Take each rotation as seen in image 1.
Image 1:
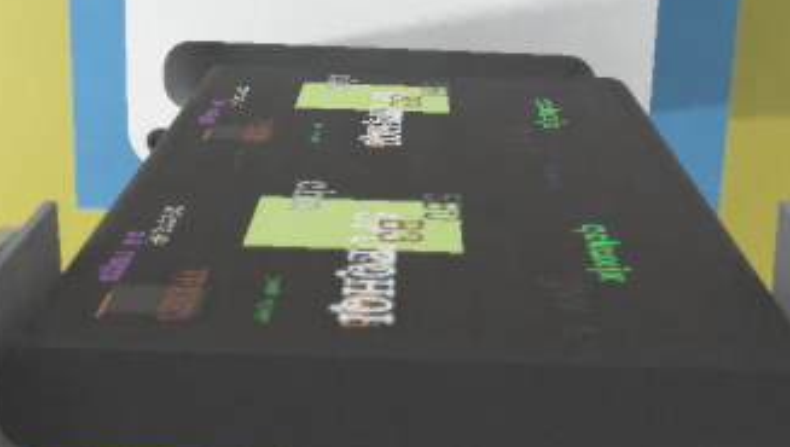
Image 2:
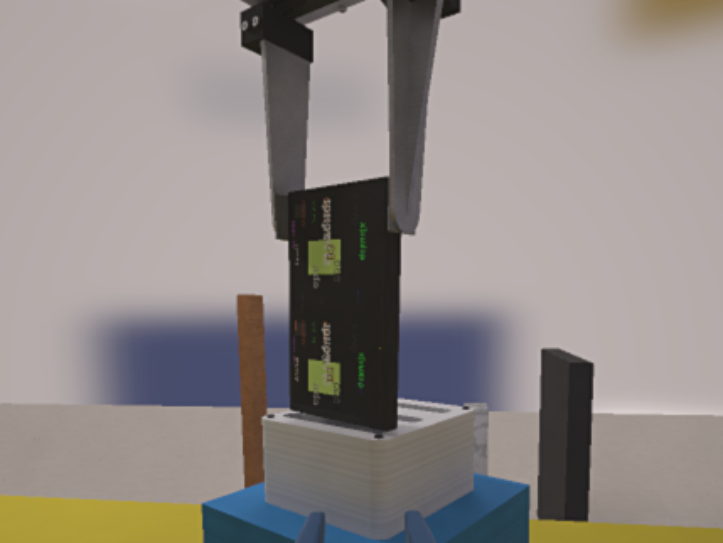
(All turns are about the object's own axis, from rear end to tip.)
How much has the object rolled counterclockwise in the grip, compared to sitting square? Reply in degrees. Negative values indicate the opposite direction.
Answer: -2
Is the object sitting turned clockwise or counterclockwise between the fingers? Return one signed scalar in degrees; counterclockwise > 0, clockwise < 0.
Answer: -2
